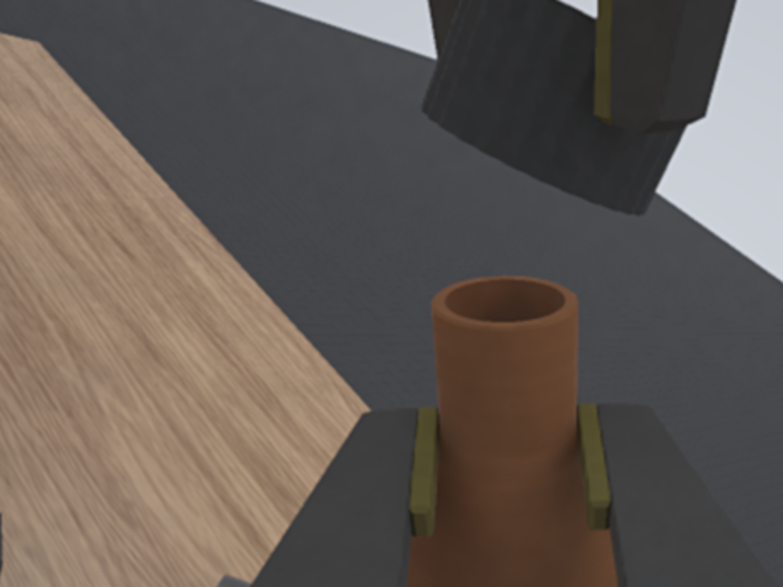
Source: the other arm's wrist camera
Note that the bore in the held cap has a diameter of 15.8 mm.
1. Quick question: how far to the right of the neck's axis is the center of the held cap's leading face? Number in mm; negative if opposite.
+3.1
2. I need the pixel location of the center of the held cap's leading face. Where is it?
x=535, y=160
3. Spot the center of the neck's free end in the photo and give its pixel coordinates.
x=505, y=299
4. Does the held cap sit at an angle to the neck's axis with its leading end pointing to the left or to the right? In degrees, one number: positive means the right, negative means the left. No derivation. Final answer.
-24
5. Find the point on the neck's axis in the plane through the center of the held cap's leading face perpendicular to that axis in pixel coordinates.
x=501, y=142
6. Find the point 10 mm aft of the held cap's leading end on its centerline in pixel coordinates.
x=585, y=44
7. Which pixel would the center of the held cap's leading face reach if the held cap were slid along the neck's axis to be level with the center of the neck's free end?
x=537, y=328
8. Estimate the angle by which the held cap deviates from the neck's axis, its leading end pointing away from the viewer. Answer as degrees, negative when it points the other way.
-4
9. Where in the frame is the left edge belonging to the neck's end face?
x=431, y=300
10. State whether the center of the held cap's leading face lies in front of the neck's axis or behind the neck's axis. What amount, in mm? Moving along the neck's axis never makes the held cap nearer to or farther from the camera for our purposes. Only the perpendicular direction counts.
In front, 7.8 mm
